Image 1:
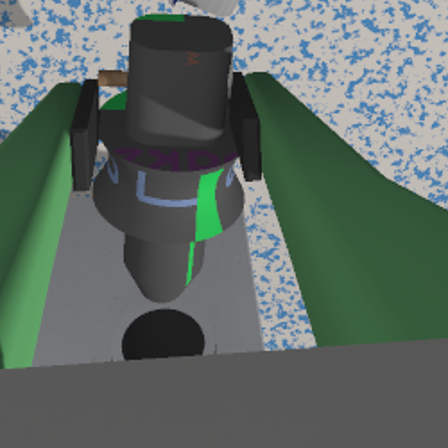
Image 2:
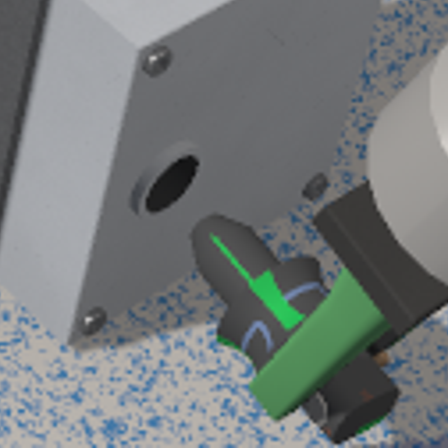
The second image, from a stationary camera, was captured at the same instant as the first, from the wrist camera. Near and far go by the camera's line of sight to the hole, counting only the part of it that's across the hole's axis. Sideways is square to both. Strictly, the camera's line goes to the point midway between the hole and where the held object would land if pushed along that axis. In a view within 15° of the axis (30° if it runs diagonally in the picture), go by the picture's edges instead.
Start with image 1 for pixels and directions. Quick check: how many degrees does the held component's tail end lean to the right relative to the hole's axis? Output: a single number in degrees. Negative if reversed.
+6
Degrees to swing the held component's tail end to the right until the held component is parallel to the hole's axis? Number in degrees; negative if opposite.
-6
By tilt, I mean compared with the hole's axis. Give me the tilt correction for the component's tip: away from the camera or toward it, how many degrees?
Away from the camera, 5°
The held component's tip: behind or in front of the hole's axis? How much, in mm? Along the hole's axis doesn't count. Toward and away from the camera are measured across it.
behind, 2.9 mm
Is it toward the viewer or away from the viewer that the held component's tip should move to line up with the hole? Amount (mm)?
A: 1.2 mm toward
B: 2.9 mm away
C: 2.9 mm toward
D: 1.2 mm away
C
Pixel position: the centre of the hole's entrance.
(163,342)
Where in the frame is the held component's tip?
(161,287)
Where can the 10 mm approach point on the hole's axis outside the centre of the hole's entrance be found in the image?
(161,301)
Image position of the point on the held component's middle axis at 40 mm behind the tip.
(177,83)
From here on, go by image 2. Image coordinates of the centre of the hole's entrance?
(172,184)
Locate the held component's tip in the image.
(204,226)
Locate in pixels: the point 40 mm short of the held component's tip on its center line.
(335,380)
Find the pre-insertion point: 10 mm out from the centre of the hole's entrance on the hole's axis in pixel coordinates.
(207,216)
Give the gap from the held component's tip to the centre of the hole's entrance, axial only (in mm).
10.0 mm
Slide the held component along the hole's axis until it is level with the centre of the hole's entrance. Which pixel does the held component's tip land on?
(169,194)
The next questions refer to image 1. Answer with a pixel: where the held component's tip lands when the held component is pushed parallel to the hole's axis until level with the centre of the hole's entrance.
(163,328)
